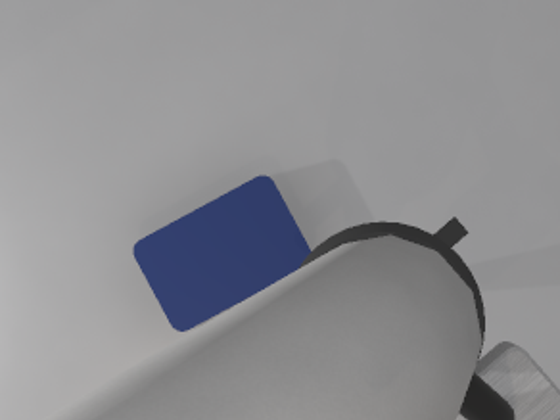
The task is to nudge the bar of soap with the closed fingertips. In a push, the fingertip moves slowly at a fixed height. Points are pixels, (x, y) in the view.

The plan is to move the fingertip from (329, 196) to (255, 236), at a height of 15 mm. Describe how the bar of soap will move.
It slides along with almost no turn.

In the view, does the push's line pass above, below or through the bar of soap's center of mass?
Through it
